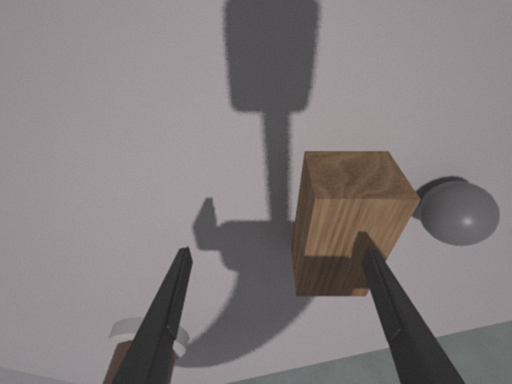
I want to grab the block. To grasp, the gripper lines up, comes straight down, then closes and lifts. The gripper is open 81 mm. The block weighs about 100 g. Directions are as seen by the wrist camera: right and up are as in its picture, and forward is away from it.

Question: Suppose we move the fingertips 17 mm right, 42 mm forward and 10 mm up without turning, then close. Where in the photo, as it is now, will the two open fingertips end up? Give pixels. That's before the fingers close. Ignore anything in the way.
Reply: (234, 222) and (363, 223)

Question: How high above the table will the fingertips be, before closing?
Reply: 15 mm

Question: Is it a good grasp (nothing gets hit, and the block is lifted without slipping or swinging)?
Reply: No.

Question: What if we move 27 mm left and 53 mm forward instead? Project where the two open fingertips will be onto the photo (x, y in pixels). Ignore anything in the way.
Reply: (171, 235) and (292, 236)
